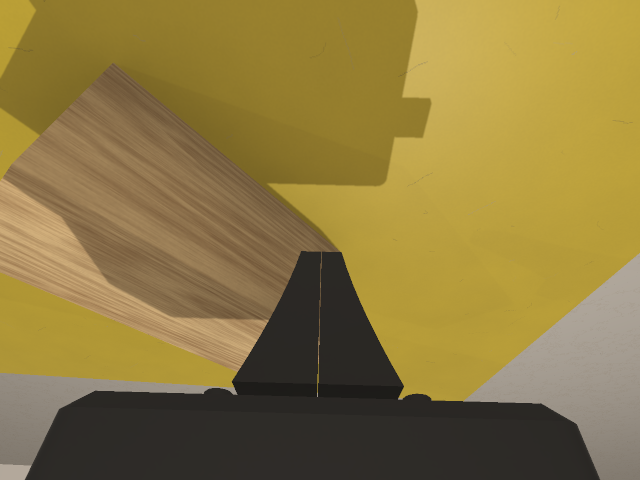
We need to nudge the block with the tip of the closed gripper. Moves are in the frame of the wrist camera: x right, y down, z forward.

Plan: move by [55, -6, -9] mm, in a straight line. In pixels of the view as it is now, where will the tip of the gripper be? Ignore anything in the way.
[514, 236]

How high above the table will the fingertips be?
37 mm

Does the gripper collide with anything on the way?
No

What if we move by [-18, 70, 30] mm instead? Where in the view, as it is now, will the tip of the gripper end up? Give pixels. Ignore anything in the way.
[275, 433]

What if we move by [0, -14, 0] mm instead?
[321, 212]
